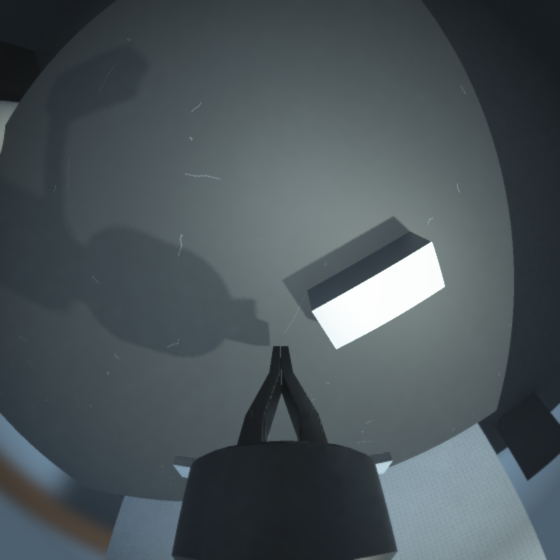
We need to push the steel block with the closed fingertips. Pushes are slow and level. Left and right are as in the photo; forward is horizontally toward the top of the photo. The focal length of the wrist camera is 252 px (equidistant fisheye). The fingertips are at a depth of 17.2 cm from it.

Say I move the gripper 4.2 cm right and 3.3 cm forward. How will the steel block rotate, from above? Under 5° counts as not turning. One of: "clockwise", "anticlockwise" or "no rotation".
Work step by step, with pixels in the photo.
The push goes from [280, 357] to [344, 317].
In the photo, it goes mostly right.
The center of mass is at [376, 288]. Projected to the push's height, it's at [380, 293].
The push's line passes through the center of mass.
Pushing right, through the center of mass, slides it with almost no turn.
Answer: no rotation
